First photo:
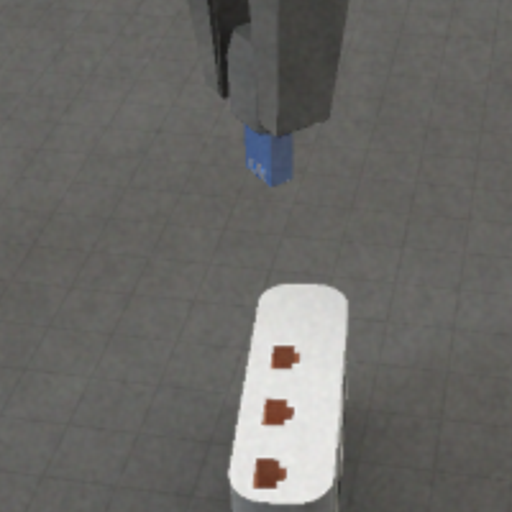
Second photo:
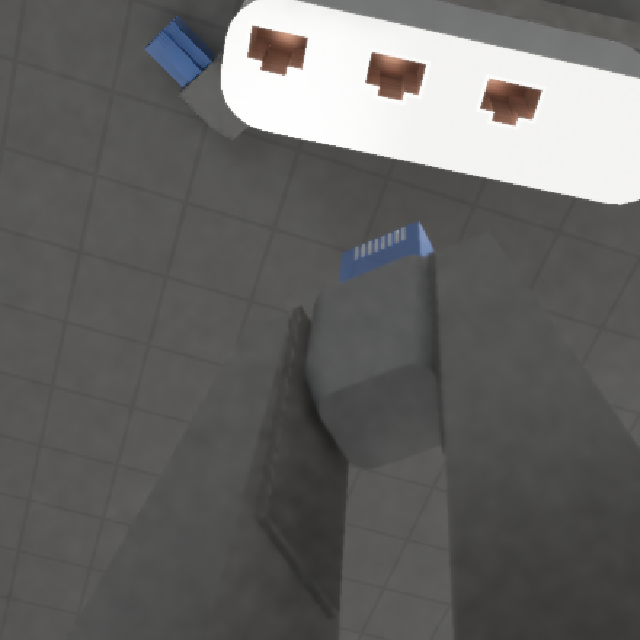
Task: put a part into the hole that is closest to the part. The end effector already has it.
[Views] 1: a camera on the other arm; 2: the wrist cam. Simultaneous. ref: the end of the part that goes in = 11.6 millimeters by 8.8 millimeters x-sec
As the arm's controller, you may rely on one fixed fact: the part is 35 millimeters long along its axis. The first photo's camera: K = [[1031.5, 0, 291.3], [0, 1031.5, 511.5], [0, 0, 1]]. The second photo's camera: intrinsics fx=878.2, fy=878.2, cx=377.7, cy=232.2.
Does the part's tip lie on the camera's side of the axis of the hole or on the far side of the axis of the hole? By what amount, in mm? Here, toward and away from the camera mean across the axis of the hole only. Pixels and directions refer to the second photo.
far side, 0.5 mm
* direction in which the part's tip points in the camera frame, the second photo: [0.01, -0.46, 0.89]
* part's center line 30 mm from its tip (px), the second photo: (389, 389)
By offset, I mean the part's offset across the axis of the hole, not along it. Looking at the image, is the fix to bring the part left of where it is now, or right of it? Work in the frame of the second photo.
The fix is to bring it right.
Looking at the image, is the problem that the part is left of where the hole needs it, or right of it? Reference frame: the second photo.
It's left of it.
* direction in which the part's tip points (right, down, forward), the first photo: [0.01, 0.67, 0.74]
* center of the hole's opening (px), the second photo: (395, 73)
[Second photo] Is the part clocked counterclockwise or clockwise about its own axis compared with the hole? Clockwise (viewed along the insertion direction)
counterclockwise
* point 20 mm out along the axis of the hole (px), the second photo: (395, 104)
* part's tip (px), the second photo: (390, 255)
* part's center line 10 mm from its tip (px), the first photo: (268, 136)
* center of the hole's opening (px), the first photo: (275, 412)
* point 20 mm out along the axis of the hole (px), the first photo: (273, 362)
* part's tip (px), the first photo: (269, 173)
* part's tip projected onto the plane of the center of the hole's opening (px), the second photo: (391, 76)
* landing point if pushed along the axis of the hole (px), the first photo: (277, 414)
